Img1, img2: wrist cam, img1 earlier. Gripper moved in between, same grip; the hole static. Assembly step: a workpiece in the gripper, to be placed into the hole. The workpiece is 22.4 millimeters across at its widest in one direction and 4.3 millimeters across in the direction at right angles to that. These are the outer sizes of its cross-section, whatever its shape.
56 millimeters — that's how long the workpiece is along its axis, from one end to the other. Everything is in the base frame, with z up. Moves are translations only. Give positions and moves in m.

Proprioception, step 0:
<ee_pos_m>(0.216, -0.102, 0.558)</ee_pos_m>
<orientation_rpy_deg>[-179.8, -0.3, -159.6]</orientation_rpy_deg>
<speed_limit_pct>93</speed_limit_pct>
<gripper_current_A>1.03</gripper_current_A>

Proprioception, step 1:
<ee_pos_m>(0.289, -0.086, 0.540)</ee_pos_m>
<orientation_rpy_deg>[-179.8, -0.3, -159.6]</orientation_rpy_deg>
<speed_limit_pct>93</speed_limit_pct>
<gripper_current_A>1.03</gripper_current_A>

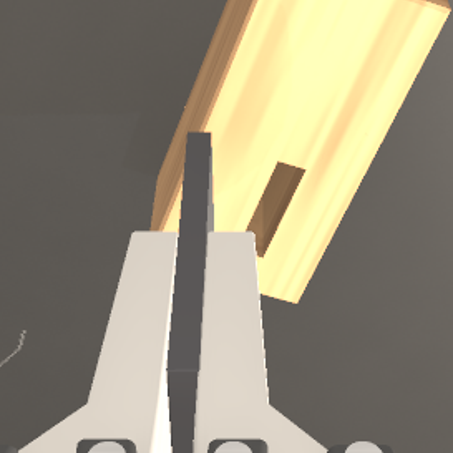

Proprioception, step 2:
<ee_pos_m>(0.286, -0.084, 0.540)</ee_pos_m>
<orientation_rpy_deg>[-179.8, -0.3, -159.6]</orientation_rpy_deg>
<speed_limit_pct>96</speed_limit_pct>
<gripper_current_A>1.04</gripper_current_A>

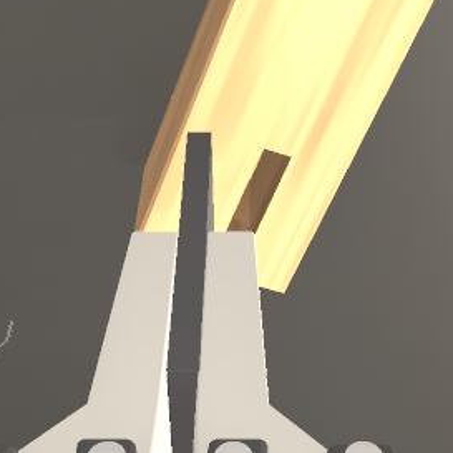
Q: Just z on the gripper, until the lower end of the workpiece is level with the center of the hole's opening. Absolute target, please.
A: (0.286, -0.084, 0.531)
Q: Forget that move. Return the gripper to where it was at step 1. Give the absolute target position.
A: (0.289, -0.086, 0.540)
